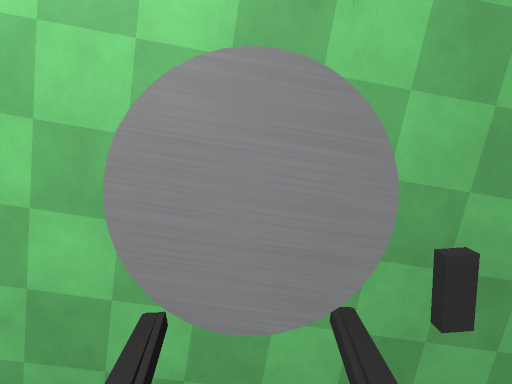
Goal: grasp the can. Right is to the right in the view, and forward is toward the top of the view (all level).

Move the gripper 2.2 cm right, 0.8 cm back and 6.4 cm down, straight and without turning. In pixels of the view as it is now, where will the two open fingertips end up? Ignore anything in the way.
(236, 262) and (335, 260)

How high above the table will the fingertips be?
2.5 cm

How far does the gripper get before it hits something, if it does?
All the way
